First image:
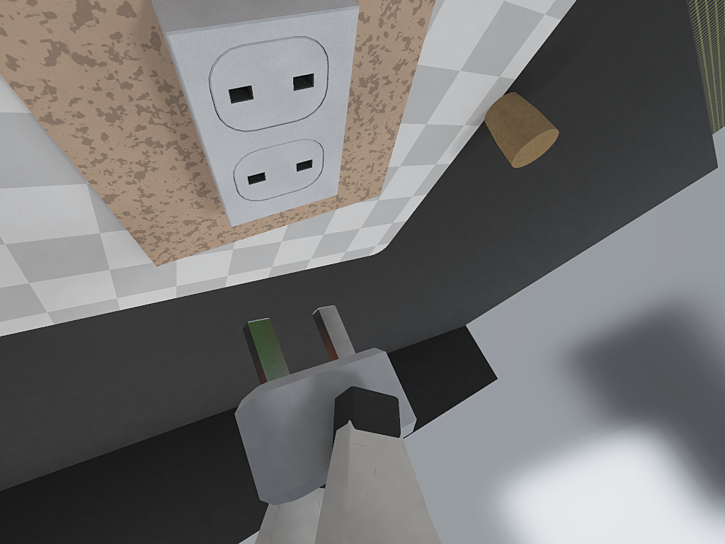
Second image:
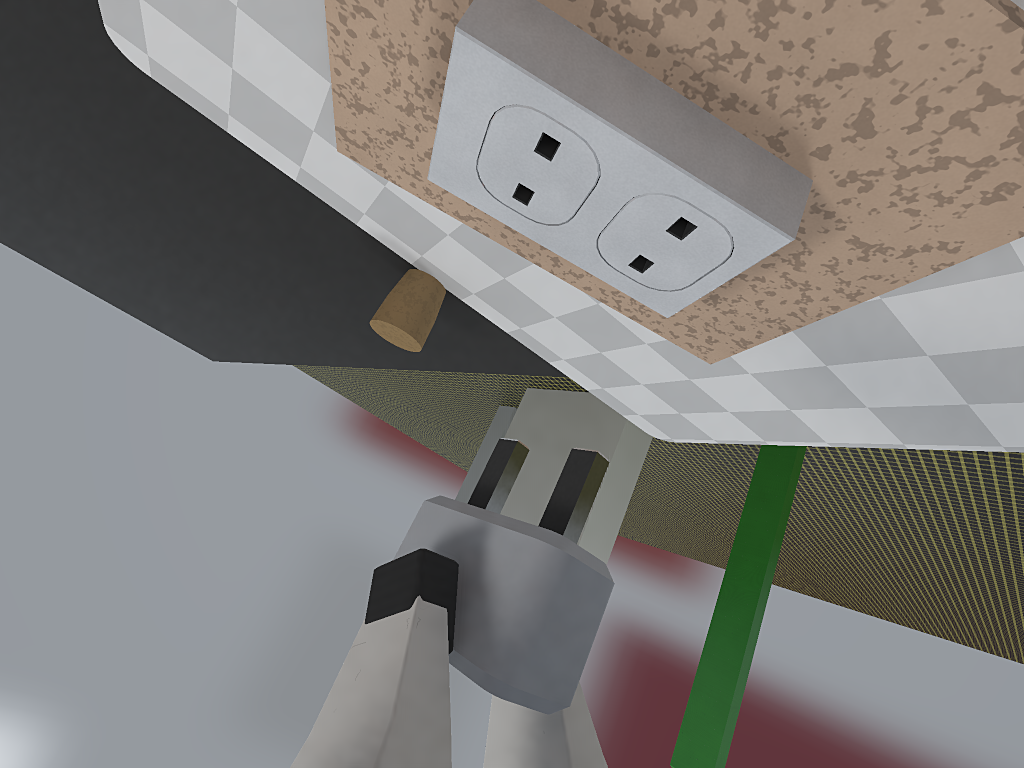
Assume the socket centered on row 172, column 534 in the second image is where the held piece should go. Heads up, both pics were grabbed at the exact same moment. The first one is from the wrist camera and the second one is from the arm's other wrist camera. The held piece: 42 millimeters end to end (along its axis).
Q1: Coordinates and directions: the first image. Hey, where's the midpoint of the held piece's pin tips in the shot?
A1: [291, 315]
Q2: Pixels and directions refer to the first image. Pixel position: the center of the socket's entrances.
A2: [281, 171]
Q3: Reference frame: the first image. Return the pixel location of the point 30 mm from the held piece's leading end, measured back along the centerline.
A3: [331, 419]
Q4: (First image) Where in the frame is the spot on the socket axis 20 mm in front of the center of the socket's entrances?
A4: [298, 206]
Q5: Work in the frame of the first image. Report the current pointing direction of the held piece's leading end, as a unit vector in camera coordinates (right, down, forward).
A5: [-0.40, -0.85, 0.33]
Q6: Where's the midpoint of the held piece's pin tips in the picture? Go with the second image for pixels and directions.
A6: [550, 447]
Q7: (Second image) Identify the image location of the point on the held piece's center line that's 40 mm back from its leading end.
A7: [460, 647]
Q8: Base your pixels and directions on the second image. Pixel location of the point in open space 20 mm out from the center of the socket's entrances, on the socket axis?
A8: [504, 227]
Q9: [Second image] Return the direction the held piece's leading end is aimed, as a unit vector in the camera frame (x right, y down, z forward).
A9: [0.42, -0.84, 0.35]
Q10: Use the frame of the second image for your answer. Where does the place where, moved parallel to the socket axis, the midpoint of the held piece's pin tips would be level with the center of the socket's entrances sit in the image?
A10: [664, 179]
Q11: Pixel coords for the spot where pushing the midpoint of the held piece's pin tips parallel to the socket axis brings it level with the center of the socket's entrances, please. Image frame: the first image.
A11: [214, 132]
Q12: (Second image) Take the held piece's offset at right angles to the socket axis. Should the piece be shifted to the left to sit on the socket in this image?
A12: Yes
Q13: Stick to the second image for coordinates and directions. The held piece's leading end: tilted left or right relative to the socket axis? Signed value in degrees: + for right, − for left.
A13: 1
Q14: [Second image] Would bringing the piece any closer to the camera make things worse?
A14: Yes
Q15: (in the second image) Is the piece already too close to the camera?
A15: Yes
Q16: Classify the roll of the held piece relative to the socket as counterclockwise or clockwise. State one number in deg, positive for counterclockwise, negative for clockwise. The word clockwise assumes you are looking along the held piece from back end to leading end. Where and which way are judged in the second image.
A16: -27
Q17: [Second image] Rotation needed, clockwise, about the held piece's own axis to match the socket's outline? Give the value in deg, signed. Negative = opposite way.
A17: -27
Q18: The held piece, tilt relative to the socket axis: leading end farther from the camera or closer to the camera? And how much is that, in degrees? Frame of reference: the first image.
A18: Closer, 1 deg
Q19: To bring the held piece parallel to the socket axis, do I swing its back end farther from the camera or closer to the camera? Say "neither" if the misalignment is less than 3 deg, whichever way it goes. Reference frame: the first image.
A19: neither
